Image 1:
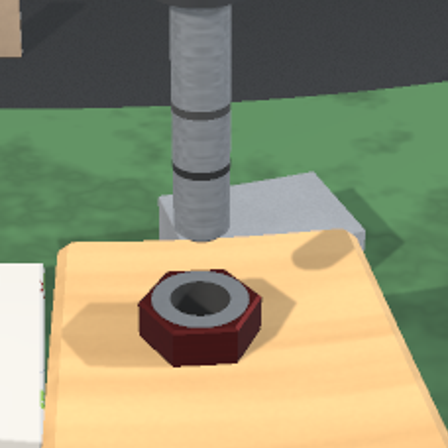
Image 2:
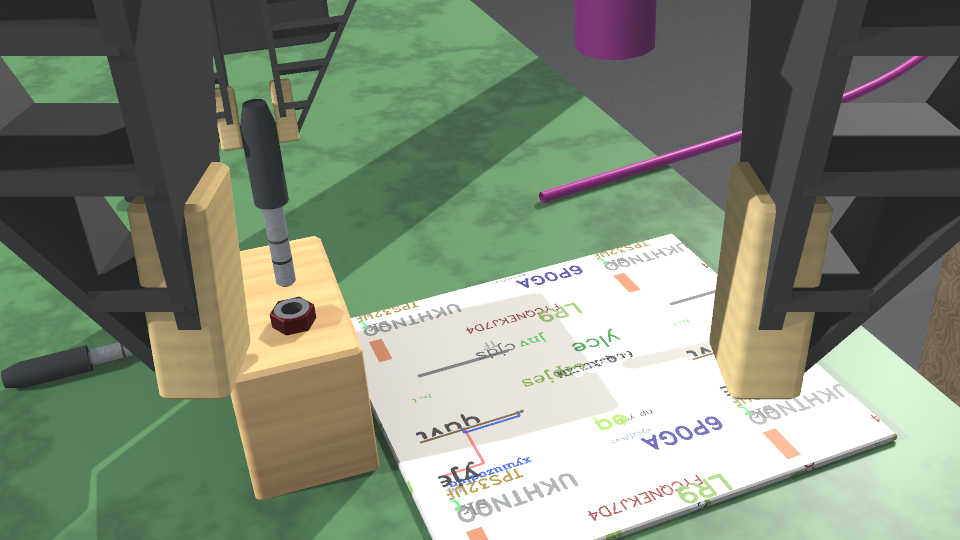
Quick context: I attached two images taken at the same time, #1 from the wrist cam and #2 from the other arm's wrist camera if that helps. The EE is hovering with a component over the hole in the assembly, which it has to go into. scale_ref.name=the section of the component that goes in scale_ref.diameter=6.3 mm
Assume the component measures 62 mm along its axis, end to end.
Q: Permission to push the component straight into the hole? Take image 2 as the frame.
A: Yes. It's lined up and straight, so push it straight in.
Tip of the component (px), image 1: (201, 232)
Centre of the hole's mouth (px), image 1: (200, 298)
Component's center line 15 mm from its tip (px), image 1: (201, 119)
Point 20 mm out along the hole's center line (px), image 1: (200, 159)
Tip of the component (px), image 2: (286, 283)
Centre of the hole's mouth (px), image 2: (291, 308)
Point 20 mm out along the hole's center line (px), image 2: (281, 256)
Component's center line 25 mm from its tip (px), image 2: (274, 215)
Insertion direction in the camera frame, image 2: [0.05, 0.84, 0.54]
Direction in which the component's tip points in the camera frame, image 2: [0.05, 0.84, 0.54]
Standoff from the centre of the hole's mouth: 10 mm
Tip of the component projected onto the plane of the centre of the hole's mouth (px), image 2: (291, 308)
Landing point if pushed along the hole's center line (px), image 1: (201, 297)
